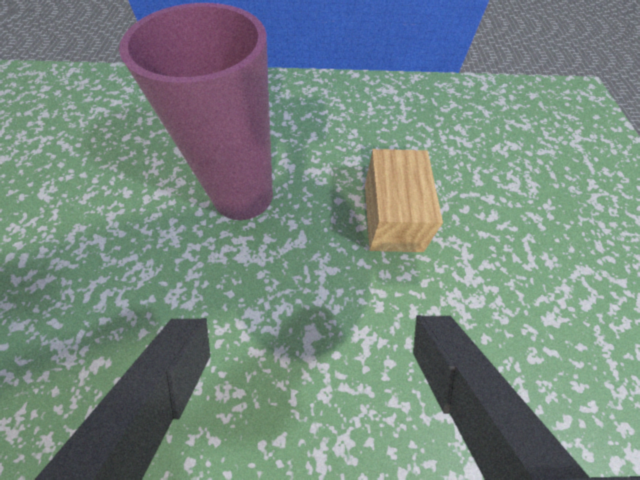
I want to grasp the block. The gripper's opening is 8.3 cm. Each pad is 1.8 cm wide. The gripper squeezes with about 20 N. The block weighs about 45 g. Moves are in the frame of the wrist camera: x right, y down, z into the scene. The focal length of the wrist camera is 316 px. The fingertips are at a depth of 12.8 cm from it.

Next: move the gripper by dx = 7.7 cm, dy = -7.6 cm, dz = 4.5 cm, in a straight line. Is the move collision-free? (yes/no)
yes

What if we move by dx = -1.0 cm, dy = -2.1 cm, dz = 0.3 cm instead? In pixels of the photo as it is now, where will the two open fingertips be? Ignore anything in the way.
(187, 283) and (387, 282)

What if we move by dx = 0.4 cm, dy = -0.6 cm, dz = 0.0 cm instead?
(220, 321) and (424, 318)

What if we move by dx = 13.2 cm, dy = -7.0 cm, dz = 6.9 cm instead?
(460, 189) and (590, 189)

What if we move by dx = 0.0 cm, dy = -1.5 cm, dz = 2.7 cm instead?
(228, 290) and (397, 288)

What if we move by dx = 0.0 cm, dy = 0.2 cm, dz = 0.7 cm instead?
(214, 337) and (409, 334)

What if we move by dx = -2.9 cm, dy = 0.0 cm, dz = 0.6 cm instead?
(145, 332) and (342, 329)

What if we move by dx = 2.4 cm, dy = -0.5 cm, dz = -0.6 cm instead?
(265, 329) and (479, 326)
